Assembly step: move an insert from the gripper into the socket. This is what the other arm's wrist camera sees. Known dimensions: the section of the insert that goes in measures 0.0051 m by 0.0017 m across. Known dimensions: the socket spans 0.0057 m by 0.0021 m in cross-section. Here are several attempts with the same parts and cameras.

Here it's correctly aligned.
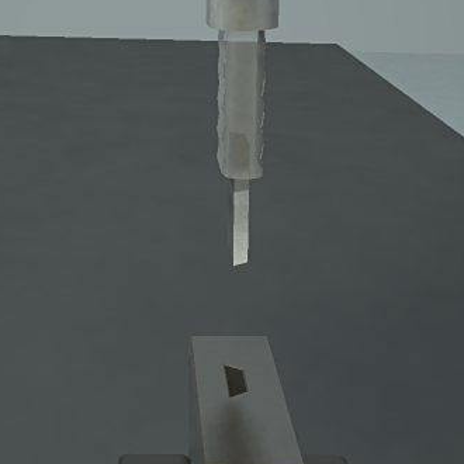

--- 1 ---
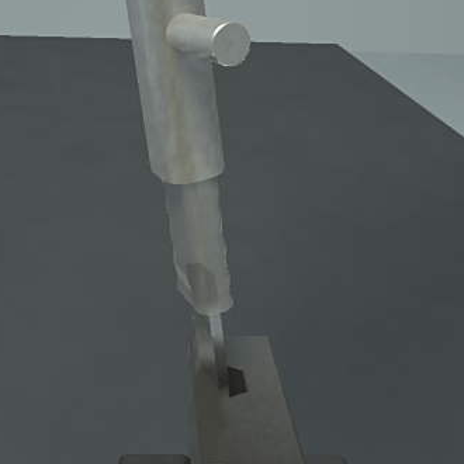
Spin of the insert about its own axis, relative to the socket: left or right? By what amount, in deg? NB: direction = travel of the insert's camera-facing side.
Right, 22°
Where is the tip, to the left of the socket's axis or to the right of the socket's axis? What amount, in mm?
Left, 2.4 mm
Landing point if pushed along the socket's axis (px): (215, 378)

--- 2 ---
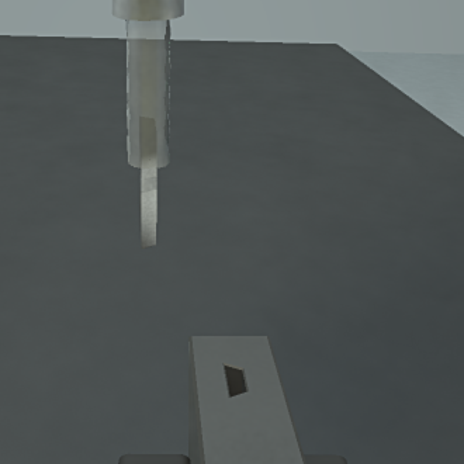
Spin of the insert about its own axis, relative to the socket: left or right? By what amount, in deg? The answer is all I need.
Right, 3°
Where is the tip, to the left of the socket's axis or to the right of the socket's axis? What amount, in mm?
Left, 10.3 mm
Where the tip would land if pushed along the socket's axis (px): (150, 378)

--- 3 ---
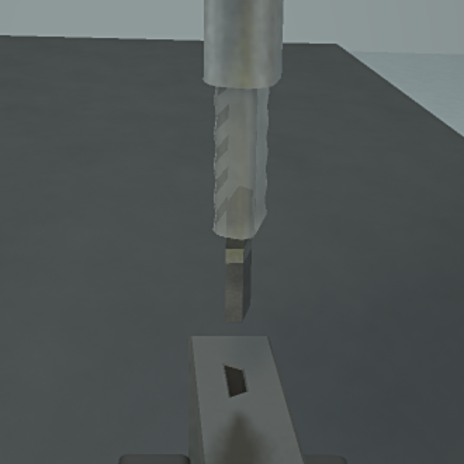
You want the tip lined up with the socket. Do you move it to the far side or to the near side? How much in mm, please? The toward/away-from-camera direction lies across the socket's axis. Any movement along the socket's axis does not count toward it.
Far side, 3.6 mm
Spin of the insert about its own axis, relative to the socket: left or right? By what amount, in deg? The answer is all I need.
Left, 23°
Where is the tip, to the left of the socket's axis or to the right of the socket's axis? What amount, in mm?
Right, 0.2 mm
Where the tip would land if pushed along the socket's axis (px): (237, 400)

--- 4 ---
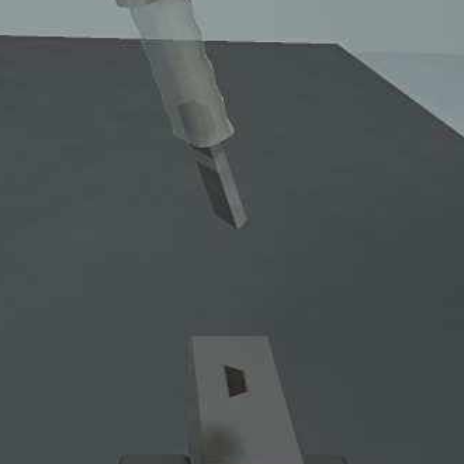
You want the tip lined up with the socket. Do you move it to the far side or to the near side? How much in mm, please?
Far side, 1.5 mm
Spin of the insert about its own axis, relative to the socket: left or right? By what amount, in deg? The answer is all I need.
Right, 24°
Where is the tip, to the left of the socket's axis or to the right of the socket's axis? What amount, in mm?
Left, 0.7 mm
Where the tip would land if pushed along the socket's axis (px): (230, 387)

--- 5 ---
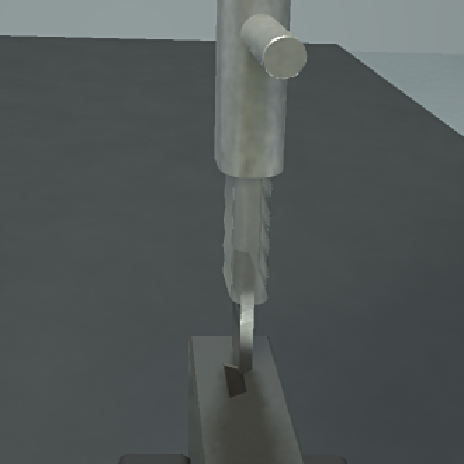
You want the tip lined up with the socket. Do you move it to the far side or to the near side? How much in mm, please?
Near side, 3.3 mm
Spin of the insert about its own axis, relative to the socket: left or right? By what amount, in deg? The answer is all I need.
Right, 3°
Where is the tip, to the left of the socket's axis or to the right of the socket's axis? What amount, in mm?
Right, 0.7 mm
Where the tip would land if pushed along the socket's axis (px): (242, 362)

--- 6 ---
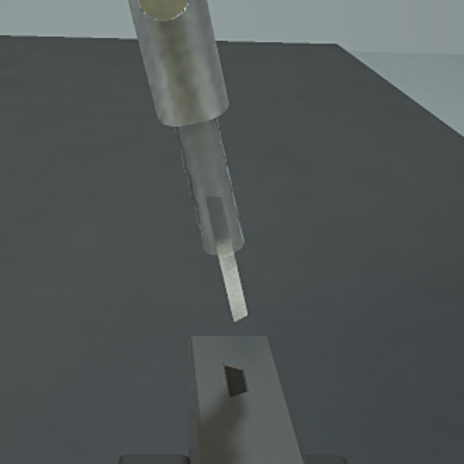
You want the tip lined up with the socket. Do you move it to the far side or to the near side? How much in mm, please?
0.0 mm
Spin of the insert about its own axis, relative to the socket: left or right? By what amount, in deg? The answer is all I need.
0°
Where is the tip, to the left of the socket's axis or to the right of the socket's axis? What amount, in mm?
Right, 0.2 mm
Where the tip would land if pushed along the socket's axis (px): (237, 379)

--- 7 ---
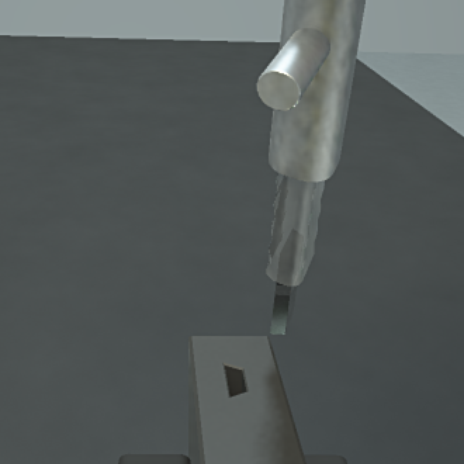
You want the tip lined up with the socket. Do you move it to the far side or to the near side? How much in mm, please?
Near side, 10.2 mm
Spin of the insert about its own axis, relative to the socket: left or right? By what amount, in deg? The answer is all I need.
Left, 28°
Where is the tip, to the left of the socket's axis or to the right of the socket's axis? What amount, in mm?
Right, 5.6 mm
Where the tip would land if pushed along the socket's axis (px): (282, 333)
